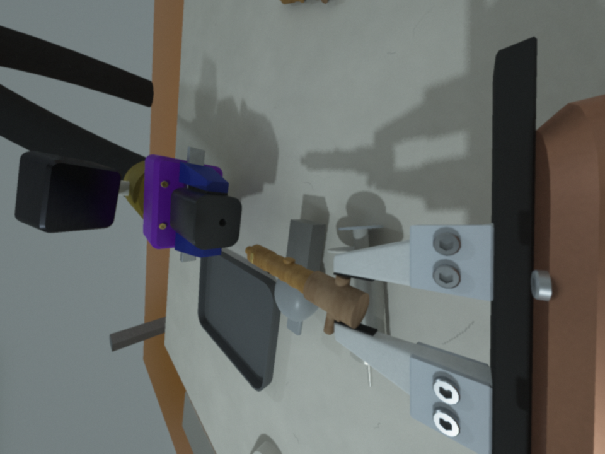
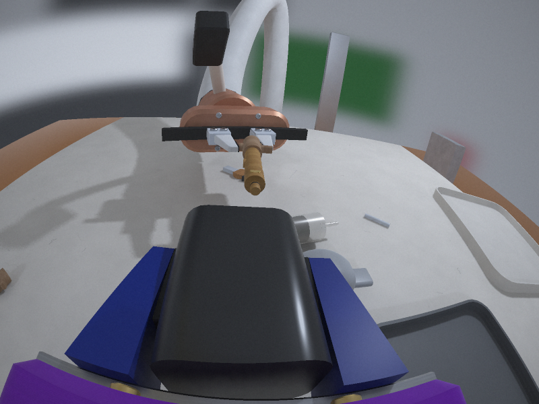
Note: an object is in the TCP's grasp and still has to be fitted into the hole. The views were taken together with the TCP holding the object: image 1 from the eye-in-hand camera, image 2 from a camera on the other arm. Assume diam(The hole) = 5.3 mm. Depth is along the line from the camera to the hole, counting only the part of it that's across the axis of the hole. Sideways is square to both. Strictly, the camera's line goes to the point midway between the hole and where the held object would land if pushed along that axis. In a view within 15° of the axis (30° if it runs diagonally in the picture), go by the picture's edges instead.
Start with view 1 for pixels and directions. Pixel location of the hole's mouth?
(223, 222)
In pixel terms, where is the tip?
(248, 249)
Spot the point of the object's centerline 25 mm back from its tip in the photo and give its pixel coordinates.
(276, 265)
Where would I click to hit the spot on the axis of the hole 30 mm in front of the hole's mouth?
(246, 233)
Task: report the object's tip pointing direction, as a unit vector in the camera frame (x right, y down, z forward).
[-0.72, -0.22, 0.65]
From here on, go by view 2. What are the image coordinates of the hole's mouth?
(238, 248)
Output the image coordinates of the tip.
(255, 191)
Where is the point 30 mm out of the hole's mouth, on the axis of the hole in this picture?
(238, 203)
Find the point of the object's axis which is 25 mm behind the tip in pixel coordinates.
(253, 169)
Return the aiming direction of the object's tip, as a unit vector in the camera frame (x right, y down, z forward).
[0.09, 0.53, -0.84]
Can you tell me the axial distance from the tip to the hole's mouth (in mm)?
37
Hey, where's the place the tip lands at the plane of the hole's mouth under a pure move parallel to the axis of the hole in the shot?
(260, 244)
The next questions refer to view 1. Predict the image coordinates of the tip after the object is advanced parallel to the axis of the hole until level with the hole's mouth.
(218, 233)
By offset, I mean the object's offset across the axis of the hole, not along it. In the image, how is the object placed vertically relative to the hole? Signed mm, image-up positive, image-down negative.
-8 mm
